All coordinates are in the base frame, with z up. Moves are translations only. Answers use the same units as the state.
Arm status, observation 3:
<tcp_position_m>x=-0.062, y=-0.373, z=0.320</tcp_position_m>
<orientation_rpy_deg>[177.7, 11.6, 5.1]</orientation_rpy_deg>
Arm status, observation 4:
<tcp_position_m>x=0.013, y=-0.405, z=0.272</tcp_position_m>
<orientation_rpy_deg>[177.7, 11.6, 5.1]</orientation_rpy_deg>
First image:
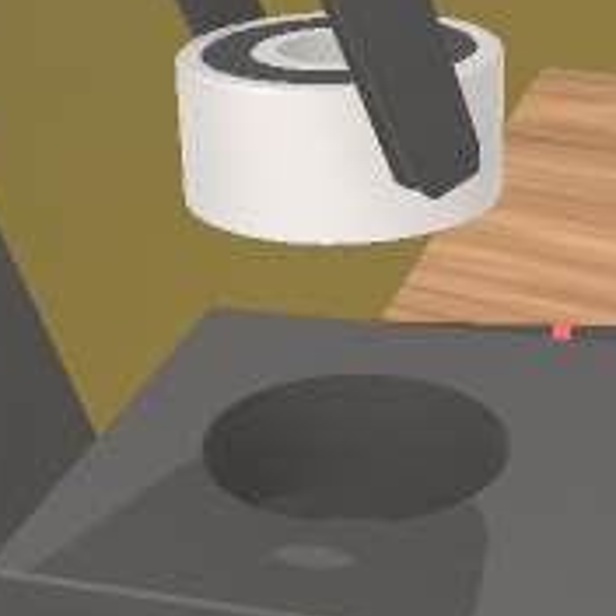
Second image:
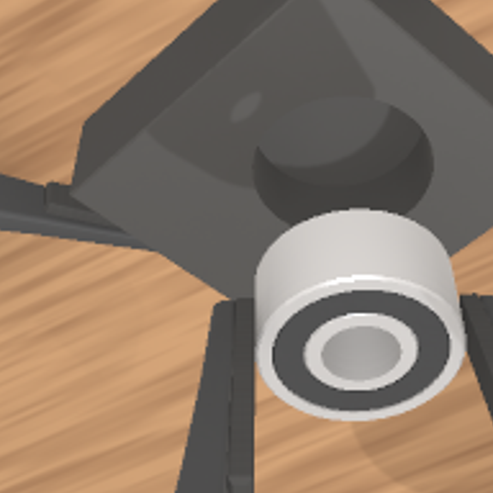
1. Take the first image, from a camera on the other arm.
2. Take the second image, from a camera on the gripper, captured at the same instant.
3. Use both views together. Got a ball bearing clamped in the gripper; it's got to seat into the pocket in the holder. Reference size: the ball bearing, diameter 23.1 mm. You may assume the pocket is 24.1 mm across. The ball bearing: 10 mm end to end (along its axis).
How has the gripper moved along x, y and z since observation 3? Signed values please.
x=0.075, y=-0.032, z=-0.048
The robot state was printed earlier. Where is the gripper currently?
x=0.013, y=-0.405, z=0.272
